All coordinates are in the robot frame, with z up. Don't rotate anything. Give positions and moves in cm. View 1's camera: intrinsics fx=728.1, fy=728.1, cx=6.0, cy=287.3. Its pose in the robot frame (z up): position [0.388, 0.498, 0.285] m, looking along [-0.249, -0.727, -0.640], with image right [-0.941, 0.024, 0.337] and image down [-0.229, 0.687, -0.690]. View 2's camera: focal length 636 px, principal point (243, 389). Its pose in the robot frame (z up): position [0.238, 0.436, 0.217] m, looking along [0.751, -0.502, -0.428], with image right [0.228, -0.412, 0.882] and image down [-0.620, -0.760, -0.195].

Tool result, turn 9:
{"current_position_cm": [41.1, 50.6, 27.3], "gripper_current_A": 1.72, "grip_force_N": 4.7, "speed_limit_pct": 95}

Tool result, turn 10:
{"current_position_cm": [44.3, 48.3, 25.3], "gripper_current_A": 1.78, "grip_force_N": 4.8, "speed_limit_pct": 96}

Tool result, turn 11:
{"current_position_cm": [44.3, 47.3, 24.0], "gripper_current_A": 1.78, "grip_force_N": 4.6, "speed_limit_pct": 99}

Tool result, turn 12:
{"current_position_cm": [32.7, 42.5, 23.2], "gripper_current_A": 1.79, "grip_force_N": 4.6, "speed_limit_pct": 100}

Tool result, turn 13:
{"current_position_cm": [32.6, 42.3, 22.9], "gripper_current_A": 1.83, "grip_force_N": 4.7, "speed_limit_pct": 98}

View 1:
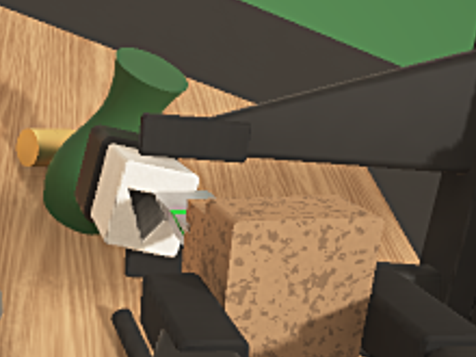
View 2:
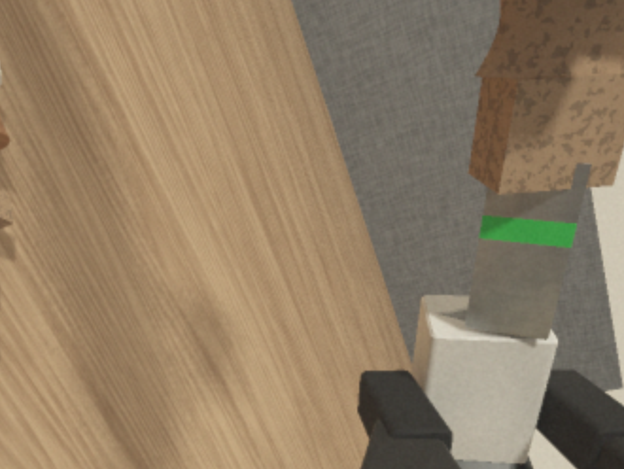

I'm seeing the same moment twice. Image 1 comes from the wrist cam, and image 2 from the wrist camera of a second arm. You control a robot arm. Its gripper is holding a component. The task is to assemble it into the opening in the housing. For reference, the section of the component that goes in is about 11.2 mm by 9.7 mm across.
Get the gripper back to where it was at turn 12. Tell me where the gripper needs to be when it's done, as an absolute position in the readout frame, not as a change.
[32.7, 42.5, 23.2]

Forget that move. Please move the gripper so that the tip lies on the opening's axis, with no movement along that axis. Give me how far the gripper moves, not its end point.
[0.4, 0.0, -0.3]
